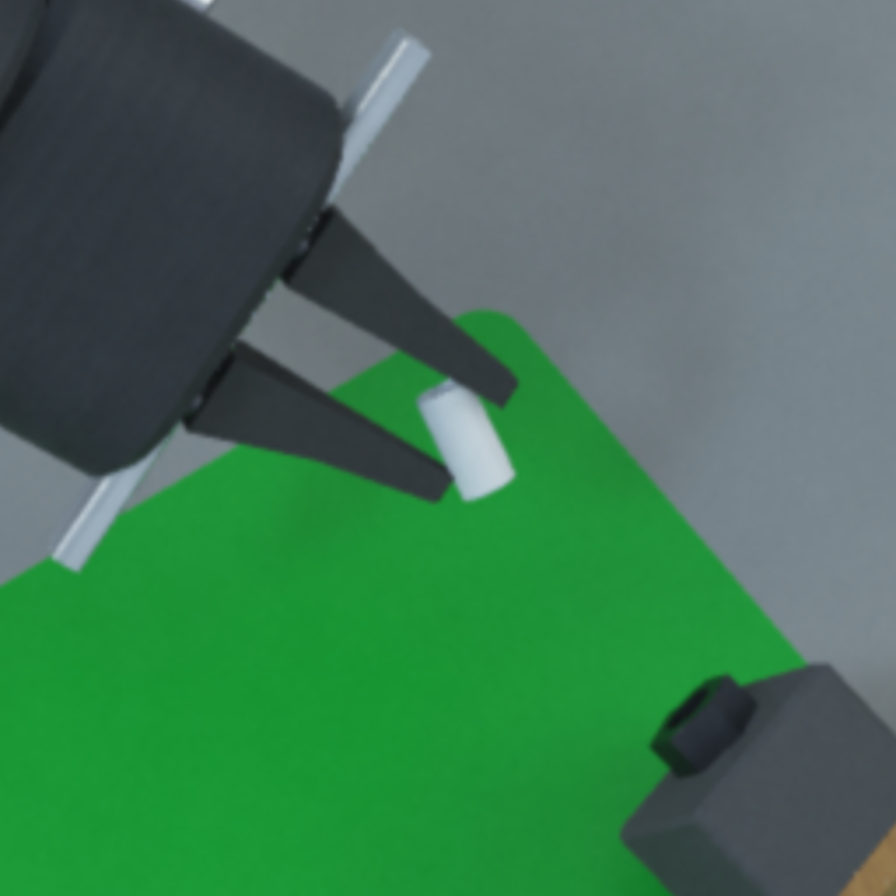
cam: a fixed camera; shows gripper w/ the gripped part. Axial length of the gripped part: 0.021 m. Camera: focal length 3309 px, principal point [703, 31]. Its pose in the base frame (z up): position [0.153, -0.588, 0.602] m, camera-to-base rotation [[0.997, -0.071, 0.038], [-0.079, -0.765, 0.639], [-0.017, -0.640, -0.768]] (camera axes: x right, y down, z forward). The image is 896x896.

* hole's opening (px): [687, 708]
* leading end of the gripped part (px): [488, 485]
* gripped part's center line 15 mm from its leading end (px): [455, 416]
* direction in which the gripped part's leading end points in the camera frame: [0.42, 0.90, 0.11]
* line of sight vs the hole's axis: 78 degrees
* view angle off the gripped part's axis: 78 degrees
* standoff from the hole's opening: 56 mm
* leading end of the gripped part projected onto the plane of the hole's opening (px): [686, 693]

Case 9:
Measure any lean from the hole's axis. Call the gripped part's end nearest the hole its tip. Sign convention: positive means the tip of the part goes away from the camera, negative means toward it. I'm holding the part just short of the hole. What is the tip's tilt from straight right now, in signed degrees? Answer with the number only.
5

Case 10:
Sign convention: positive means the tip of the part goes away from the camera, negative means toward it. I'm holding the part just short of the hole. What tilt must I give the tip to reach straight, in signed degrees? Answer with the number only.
-5

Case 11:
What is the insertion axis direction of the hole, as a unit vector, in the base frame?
[0.63, -0.57, -0.53]

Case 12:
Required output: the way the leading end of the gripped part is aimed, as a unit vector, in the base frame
[0.36, -0.65, -0.67]

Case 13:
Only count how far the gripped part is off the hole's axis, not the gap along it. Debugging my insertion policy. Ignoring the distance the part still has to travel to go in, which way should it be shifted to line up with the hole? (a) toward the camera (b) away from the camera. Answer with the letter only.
a

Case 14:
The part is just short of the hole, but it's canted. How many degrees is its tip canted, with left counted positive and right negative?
+17°

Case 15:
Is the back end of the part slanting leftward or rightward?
It slants rightward.
